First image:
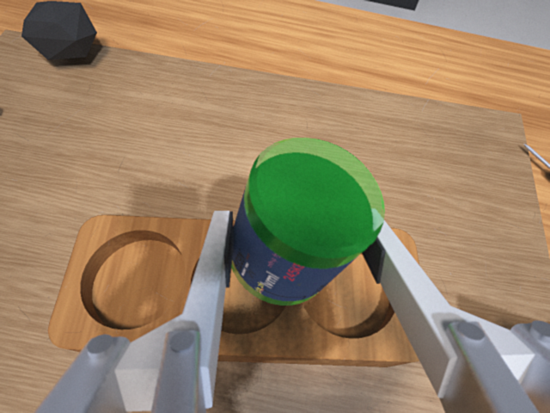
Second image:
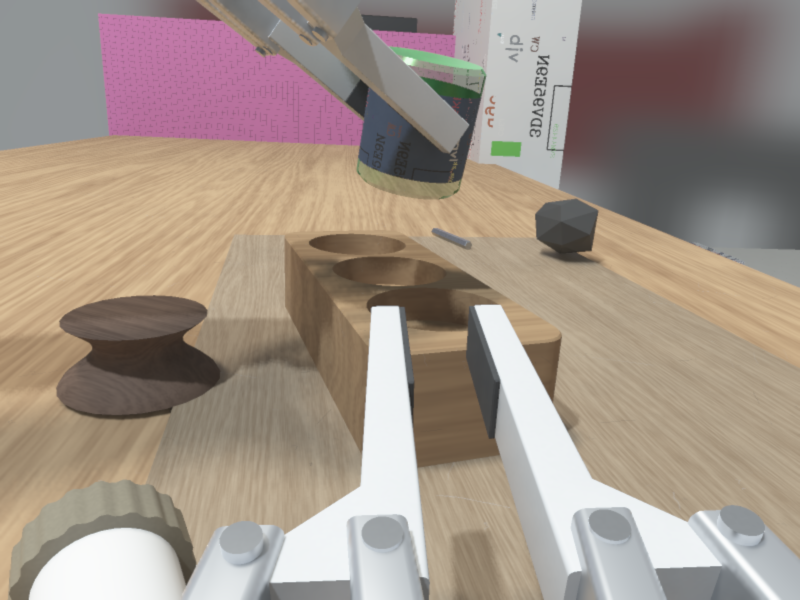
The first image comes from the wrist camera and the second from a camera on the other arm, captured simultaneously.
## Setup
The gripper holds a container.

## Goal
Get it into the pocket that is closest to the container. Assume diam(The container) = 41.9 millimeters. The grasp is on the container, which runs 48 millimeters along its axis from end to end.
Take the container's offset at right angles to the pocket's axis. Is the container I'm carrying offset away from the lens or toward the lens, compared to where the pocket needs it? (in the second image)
It's offset toward the lens.
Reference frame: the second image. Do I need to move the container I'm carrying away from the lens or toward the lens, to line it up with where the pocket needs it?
I need to move it away from the lens.
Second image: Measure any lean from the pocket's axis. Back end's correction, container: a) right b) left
b
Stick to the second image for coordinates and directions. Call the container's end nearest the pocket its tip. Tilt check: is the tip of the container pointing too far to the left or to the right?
left
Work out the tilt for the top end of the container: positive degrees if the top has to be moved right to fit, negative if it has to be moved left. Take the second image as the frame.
-8°
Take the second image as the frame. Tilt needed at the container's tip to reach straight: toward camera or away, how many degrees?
Toward, 9°
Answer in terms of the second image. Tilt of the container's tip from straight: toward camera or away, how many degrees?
Away, 9°
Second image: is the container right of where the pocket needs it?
yes
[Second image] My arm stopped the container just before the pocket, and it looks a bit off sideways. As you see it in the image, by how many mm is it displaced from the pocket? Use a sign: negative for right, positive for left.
-6 mm
